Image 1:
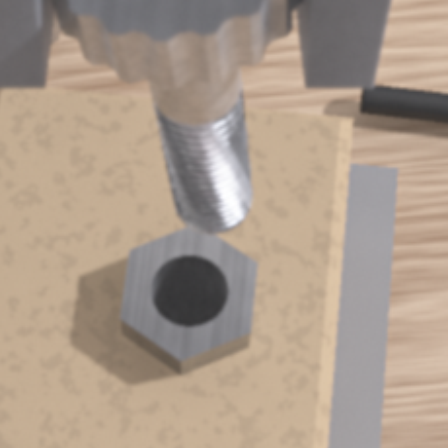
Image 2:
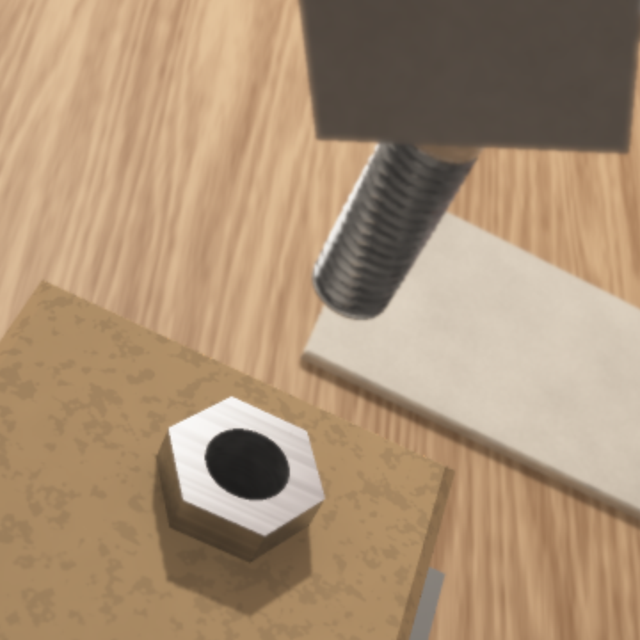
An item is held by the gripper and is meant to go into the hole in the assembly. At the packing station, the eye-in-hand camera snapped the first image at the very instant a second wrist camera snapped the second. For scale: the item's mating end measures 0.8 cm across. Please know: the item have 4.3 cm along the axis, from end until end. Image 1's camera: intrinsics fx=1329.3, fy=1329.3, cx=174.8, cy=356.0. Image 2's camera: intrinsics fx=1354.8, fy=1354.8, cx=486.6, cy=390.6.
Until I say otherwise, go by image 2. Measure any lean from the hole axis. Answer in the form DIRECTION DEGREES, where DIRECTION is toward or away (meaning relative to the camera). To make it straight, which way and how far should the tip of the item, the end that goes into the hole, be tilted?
toward 5
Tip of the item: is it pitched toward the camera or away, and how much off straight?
Away, 5°
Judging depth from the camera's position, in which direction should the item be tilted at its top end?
Away from the camera's position
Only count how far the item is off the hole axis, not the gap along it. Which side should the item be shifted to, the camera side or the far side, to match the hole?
The camera side, 2.3 mm.
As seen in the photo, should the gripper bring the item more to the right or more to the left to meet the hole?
It should bring it more to the left.
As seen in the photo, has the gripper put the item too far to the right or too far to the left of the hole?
It has put it too far to the right.
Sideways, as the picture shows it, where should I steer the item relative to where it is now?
Further left
